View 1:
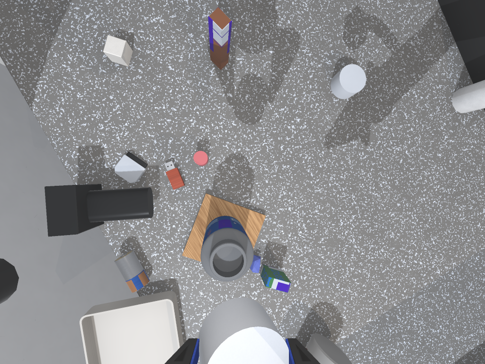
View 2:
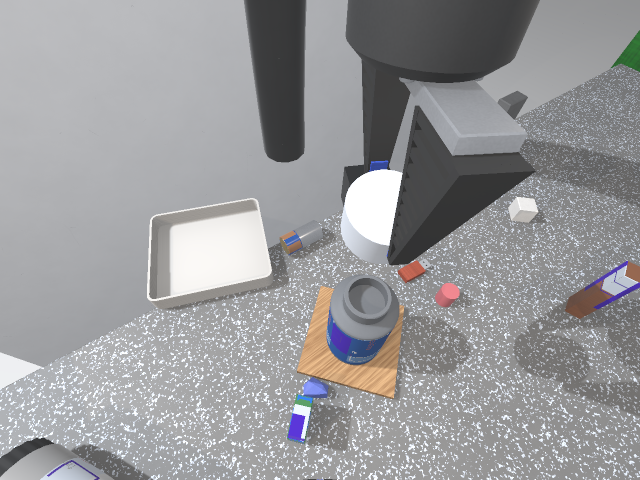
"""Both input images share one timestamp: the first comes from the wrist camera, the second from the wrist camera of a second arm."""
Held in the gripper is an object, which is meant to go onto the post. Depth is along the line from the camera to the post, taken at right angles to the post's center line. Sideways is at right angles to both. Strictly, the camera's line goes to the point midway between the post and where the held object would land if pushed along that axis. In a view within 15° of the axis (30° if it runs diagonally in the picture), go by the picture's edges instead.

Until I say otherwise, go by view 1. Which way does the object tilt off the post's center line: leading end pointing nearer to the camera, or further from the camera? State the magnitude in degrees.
Nearer, 2.2°
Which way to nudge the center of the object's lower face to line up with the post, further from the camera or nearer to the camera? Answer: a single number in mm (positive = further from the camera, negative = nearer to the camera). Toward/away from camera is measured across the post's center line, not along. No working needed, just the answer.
-7.3
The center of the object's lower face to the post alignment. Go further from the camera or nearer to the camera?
Nearer
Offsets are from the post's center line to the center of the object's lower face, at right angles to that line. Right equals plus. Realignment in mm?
1.5 mm
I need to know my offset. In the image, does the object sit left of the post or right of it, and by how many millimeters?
Left of it, 1.5 mm
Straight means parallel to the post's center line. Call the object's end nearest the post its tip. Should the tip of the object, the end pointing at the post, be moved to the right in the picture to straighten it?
Yes
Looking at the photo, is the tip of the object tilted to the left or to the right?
To the left.
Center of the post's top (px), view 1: x=228, y=261
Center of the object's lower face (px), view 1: x=235, y=334
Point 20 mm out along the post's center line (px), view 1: x=229, y=270
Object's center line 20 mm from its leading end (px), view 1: x=245, y=362
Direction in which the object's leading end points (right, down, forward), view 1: [-0.29, -0.03, 0.96]
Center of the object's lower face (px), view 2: x=378, y=228
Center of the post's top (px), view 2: x=368, y=295
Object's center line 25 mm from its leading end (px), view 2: x=388, y=206
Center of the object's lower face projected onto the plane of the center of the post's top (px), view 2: x=358, y=295
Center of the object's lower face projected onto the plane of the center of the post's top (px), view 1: x=227, y=269
